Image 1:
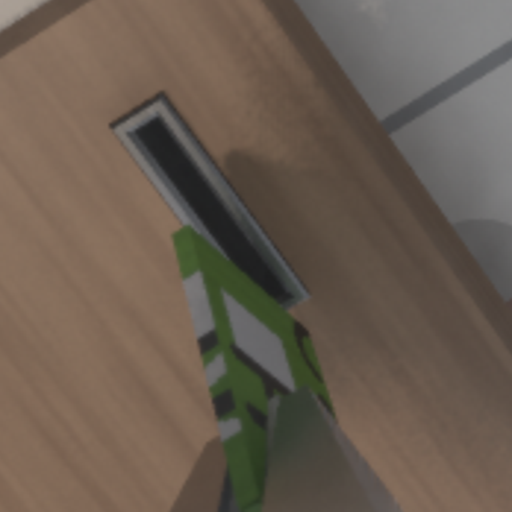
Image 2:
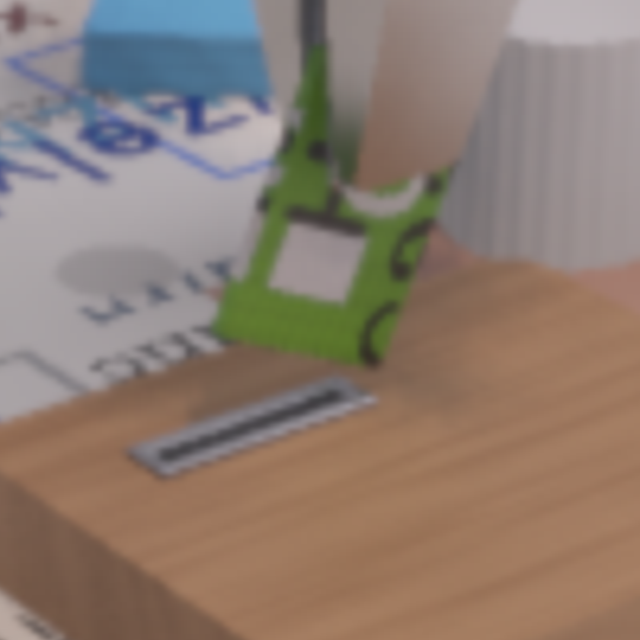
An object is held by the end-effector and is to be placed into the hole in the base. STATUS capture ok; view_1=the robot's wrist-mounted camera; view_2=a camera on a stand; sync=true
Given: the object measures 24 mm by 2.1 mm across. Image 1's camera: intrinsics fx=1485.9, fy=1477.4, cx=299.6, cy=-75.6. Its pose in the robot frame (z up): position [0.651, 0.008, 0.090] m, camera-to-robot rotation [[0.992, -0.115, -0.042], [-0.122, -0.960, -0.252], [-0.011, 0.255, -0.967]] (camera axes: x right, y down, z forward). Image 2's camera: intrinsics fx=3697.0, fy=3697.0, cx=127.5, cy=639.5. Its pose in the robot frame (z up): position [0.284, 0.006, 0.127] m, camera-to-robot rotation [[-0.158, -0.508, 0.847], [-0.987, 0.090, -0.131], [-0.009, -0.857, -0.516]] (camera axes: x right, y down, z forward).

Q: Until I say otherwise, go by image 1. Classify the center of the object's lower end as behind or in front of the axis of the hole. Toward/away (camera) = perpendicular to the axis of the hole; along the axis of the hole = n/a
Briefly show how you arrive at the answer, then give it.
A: Image 1: leading end at (242, 283), hole at (210, 215)
Image 2: leading end at (296, 351), hole at (253, 420)
Let g be the gap along the axis, d the offset away from image 1's camera, and s the offset to the right in image 1
s ≈ 4.3 mm
In image 1 it looks 6.5 mm out along the axis: 0.44 g + 0.9 d - 0.03 s = 6.5
In image 2 it looks 7.5 mm out along the axis: 0.89 g - 0.03 d + 0.46 s = 7.5
Solving: g = 6.3 mm, d = 4.3 mm
Final answer: behind

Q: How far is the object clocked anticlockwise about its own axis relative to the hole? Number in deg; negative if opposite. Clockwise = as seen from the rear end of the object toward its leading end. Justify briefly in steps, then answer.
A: Across its leading end, its midline runs from (234, 288) to (250, 278)
Matched to the hole, that would run from (234, 288) to (250, 278)
So it's rolled about 0°
Final answer: 0

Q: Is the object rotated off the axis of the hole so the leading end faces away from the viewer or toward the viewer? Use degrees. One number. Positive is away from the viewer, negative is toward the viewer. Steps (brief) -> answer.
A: Leading end at (242, 283)
10 mm back along its center line: (264, 358)
If it were straight, that would be at (237, 332)
The difference has a component of 28.2 px away from the viewer
At about 8.96 px/mm, that's 28.2 / 8.96 = 3.1 mm
Its rear end leans asin(3.1 / 10) = 18° that way, so its leading end points toward the viewer
Final answer: -18

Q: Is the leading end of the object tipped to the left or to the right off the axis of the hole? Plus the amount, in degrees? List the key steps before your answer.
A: Leading end at (242, 283)
10 mm back along its center line: (264, 358)
If it were straight, that would be at (237, 332)
The difference has a component of 30.2 px to the right
At about 10.07 px/mm, that's 30.2 / 10.07 = 3.0 mm
Its rear end leans asin(3.0 / 10) = 17° that way, so its leading end points to the left
Final answer: left, 17 deg
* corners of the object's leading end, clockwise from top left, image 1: (170, 232), (187, 222), (308, 329), (292, 338)
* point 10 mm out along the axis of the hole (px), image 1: (203, 258)
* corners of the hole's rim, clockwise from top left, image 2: (150, 448), (335, 383), (353, 394), (167, 459)
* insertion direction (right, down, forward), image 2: [0.01, 0.86, 0.52]
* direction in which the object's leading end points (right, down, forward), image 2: [-0.33, 0.91, 0.24]
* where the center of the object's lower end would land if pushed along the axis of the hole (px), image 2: (295, 403)
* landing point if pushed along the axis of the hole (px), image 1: (245, 255)

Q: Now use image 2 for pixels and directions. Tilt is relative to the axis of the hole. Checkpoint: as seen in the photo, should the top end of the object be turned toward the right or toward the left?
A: left
